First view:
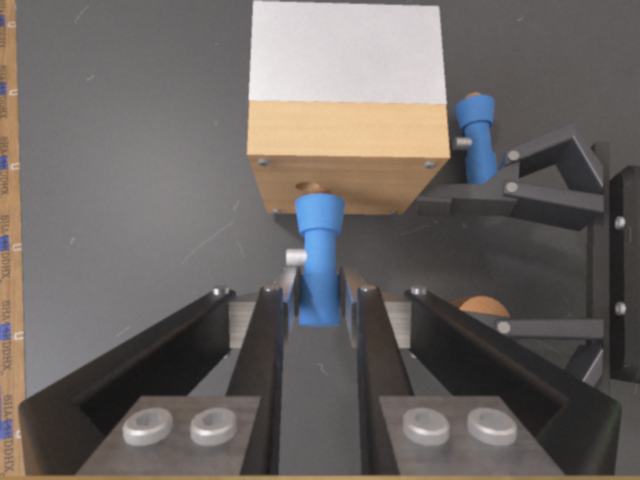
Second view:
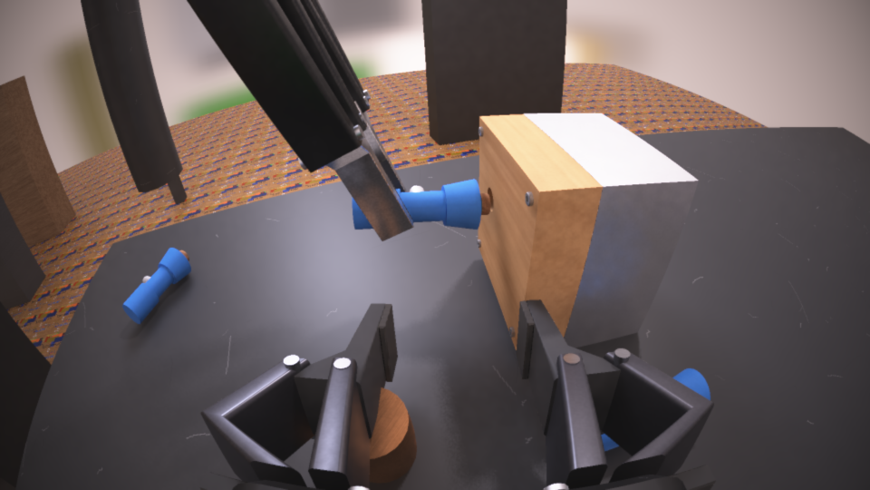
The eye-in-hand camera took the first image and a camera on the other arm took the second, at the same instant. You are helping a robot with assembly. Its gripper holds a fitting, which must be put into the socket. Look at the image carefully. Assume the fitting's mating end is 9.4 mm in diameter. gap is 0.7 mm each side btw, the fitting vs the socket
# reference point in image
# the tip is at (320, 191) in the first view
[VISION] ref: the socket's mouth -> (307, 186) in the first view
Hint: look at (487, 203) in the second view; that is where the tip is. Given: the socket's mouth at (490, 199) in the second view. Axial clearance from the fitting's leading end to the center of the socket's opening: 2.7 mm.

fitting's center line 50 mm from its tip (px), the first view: (319, 308)
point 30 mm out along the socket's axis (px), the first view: (306, 254)
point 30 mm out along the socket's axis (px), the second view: (423, 206)
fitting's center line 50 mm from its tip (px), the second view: (369, 209)
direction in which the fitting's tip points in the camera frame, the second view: [0.99, -0.06, 0.11]
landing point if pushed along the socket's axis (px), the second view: (493, 203)
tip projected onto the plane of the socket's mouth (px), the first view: (320, 185)
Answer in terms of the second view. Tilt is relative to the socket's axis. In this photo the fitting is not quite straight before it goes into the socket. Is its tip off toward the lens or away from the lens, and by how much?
Away from the lens, 2°
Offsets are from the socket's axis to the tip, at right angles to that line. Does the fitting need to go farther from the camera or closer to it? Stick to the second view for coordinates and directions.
Farther from the camera, by 5 mm.
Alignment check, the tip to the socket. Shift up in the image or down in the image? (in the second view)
up
